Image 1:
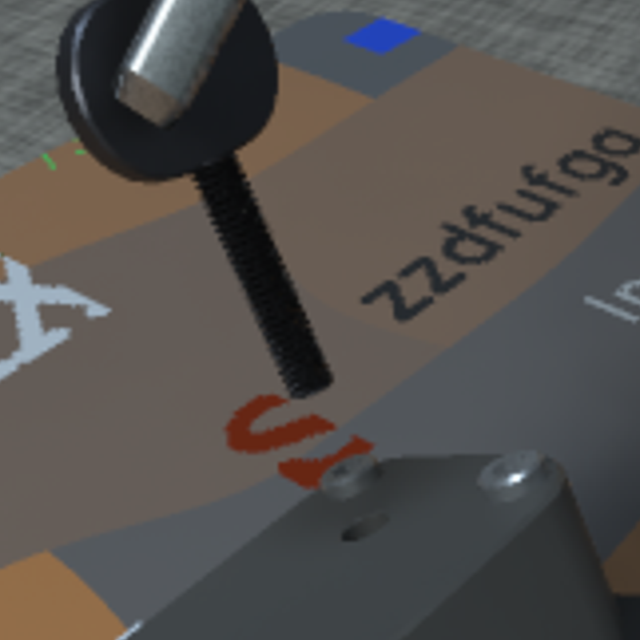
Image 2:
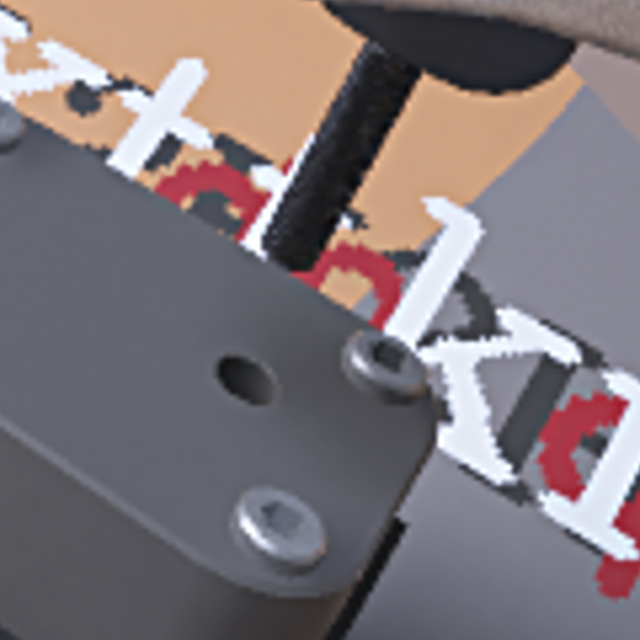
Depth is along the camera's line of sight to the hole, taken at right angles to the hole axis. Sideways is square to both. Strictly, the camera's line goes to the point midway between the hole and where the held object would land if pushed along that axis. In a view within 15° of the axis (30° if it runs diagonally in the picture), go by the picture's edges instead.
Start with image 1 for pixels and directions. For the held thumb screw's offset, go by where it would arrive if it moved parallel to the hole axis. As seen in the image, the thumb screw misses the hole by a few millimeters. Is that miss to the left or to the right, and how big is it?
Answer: To the right, 1 mm
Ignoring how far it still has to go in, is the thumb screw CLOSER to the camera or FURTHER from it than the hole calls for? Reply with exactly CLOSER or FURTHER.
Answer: CLOSER
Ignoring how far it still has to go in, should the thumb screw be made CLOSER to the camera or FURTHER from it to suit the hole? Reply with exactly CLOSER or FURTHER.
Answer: FURTHER
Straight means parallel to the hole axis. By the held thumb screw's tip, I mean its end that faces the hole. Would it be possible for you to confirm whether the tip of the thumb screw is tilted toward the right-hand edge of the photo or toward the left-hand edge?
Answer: It is tilted toward the left-hand edge.
